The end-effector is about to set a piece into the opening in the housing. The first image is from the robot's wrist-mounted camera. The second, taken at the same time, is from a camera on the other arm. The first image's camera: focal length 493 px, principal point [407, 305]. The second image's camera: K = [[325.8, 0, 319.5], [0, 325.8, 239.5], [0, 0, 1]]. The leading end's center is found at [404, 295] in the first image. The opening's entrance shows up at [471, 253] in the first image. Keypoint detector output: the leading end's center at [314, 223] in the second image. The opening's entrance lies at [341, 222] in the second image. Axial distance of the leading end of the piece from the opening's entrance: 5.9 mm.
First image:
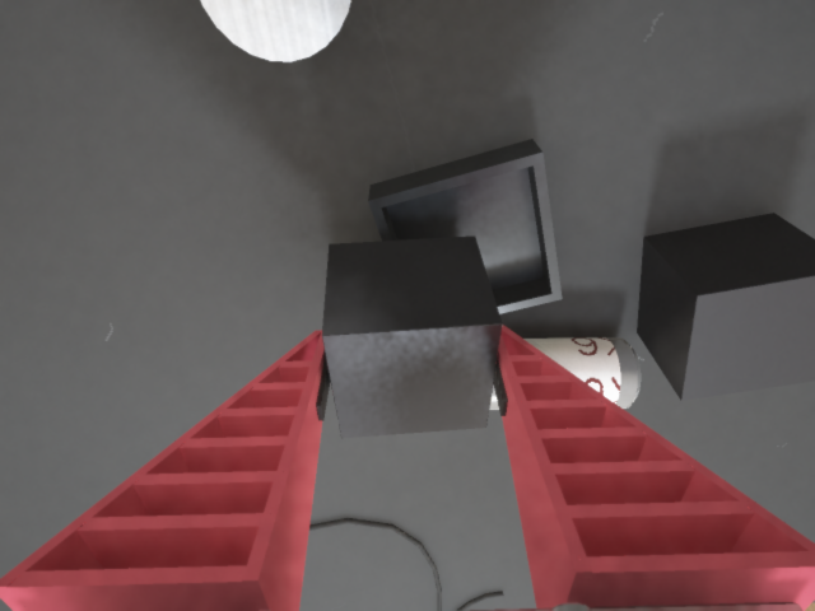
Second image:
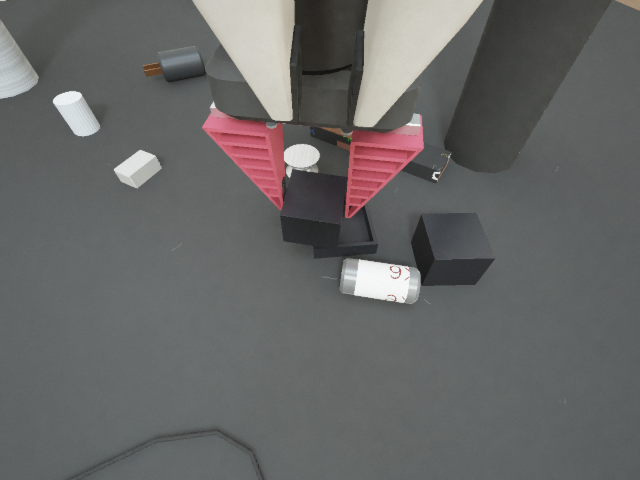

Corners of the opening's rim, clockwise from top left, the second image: [312, 204], [363, 200], [373, 241], [317, 245]

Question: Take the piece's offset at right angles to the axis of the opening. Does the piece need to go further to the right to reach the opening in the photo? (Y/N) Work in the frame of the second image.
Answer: Y

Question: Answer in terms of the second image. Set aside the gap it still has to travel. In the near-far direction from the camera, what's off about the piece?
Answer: It's too near the camera.

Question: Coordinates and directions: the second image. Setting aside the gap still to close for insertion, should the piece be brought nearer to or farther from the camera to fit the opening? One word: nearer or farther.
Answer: farther
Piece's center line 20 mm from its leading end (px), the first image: [409, 350]
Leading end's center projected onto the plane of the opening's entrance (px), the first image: [403, 283]
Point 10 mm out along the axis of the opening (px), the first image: [476, 272]

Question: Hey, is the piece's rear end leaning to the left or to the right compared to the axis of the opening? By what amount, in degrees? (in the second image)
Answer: 2.4 degrees right

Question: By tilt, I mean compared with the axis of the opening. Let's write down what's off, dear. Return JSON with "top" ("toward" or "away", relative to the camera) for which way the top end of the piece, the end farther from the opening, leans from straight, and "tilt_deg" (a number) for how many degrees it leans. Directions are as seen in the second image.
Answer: {"top": "toward", "tilt_deg": 7.9}

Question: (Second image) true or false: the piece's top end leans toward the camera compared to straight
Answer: true
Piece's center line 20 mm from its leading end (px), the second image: [314, 205]
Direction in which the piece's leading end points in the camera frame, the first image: [-0.07, -0.67, 0.74]

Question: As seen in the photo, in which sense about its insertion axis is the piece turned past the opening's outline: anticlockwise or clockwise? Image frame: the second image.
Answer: clockwise

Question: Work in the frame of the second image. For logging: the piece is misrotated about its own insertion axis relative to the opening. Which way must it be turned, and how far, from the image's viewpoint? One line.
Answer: counterclockwise 14.7 degrees
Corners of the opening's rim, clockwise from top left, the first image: [381, 207], [533, 165], [552, 294], [421, 325]
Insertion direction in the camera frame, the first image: [-0.01, -0.56, 0.83]
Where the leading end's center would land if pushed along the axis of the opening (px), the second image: [314, 228]

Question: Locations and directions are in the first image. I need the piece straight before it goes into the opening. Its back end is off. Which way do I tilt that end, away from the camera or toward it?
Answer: Toward the camera.

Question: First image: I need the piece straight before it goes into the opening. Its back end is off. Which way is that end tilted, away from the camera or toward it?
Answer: Away from the camera.

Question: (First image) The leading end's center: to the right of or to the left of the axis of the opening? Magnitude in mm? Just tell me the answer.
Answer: 19.1 mm left

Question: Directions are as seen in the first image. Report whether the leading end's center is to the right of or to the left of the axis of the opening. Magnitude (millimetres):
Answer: 19.1 mm left
